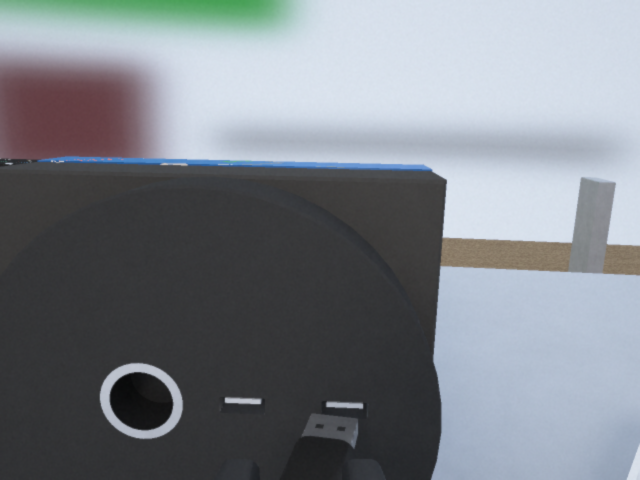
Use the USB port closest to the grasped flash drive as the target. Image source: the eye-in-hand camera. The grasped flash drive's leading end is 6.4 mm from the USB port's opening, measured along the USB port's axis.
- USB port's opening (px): (344, 410)
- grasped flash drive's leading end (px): (334, 423)
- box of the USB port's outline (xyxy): [321, 401, 368, 419]
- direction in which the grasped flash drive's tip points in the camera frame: [0.20, -0.19, 0.96]
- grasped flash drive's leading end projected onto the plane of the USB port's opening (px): (334, 409)
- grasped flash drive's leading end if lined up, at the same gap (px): (344, 424)
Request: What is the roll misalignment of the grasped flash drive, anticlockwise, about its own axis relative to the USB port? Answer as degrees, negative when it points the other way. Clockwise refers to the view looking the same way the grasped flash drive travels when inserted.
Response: +1
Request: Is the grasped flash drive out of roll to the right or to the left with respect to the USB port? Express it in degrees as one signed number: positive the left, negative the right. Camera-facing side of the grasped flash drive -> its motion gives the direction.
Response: +1
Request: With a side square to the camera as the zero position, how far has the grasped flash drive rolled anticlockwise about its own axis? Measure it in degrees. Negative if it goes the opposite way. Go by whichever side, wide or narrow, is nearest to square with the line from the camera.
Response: +16
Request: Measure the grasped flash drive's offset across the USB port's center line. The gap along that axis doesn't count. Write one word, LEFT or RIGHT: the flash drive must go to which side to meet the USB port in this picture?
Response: RIGHT
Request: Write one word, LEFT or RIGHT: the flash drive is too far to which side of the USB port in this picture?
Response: LEFT
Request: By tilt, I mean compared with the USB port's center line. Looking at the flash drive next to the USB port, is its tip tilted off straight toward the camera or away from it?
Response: Its tip is tilted off away from the camera.
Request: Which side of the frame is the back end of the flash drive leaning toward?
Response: Left
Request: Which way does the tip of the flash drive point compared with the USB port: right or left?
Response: Right
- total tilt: 10°
